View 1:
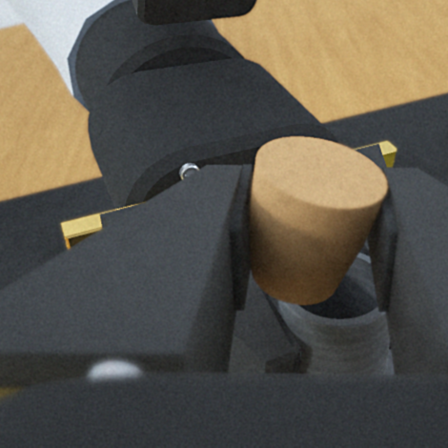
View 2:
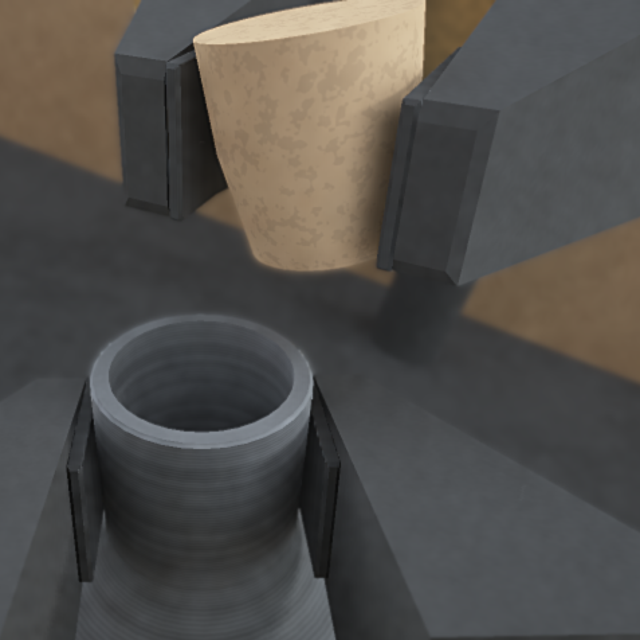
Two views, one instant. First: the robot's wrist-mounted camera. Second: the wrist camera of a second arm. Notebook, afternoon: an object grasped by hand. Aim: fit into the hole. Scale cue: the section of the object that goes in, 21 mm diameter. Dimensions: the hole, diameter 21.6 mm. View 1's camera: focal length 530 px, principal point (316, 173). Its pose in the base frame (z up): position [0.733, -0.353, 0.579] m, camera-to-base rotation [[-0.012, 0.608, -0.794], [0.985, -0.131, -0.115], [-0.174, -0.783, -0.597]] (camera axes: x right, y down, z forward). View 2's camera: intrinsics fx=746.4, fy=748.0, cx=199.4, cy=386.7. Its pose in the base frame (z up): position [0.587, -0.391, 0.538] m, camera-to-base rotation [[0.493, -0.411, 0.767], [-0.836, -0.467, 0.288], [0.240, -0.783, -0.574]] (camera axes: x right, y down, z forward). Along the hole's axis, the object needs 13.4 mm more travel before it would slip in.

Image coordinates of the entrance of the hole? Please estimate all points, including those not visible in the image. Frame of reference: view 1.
(336, 283)
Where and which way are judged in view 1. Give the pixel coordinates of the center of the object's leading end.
(294, 272)
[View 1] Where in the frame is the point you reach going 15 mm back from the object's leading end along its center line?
(312, 207)
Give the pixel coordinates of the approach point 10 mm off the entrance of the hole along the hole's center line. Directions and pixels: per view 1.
(338, 247)
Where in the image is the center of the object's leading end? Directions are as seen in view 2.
(324, 240)
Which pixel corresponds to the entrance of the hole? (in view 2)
(201, 371)
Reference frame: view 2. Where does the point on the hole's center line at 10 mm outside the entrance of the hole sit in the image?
(201, 296)
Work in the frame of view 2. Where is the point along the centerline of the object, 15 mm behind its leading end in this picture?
(313, 102)
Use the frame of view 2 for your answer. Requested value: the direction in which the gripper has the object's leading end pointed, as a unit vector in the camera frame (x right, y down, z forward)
[0.17, 0.84, 0.51]
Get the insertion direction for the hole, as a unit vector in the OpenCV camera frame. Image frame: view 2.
[0.00, 0.79, 0.61]
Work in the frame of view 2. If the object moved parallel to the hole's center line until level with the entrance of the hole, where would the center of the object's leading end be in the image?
(313, 339)
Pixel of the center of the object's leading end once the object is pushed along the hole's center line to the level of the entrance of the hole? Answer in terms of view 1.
(294, 324)
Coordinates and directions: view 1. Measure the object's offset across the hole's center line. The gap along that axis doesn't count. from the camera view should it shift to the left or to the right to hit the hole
to the right
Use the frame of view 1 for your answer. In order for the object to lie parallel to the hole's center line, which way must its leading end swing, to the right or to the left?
Right
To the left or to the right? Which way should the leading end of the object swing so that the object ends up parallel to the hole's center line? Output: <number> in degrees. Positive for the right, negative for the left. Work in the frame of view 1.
11
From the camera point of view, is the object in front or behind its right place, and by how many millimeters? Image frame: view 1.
In front, 12.8 mm
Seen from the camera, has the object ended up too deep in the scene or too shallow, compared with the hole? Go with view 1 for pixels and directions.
Too shallow
